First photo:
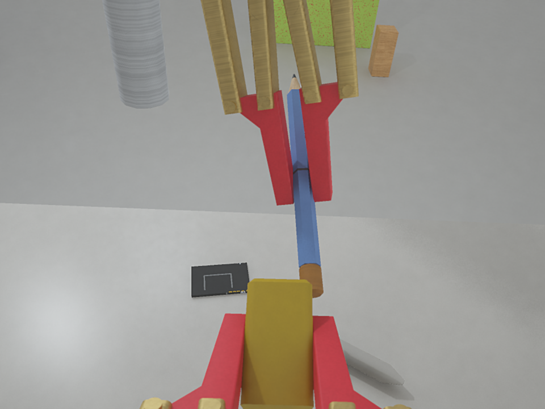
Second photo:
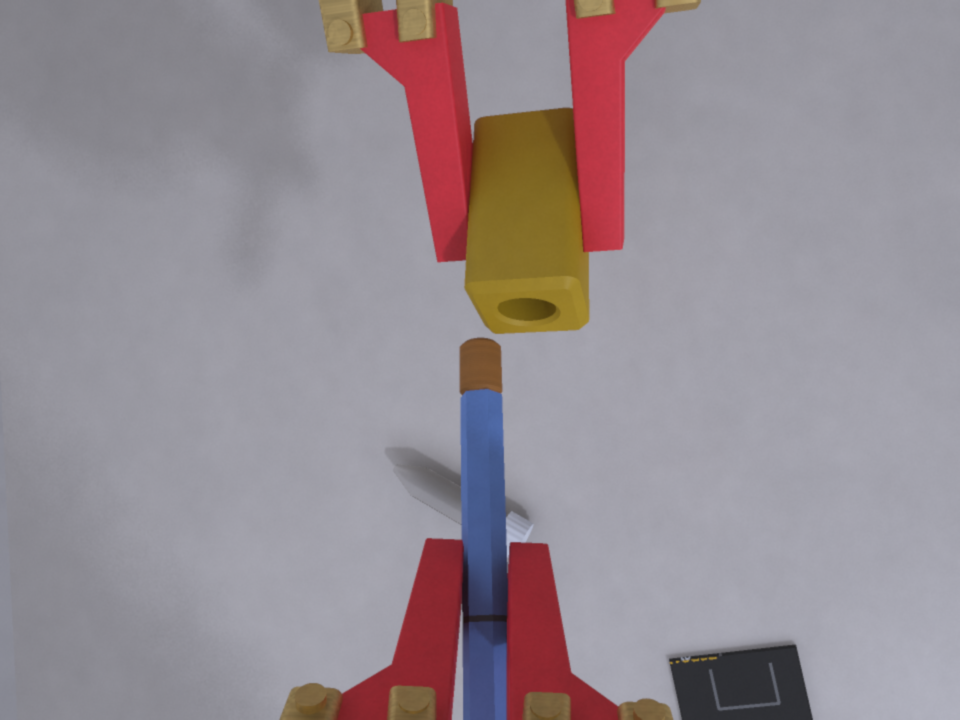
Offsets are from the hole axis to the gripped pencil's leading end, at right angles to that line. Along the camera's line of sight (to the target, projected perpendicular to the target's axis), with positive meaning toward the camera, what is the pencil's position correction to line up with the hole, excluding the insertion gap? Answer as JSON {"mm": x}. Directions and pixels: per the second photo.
{"mm": 14.6}
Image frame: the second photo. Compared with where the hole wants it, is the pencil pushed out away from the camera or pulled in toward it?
Pushed out
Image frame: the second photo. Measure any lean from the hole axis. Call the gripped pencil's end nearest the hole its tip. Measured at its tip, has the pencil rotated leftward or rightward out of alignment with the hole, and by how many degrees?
Leftward, 4°
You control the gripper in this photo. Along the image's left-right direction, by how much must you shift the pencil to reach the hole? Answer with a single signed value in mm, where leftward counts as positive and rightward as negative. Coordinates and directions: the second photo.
-9.7 mm
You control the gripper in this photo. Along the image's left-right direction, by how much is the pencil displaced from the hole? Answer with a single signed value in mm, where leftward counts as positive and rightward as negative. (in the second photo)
+9.7 mm
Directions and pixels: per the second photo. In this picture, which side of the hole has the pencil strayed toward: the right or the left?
It has strayed toward the left.
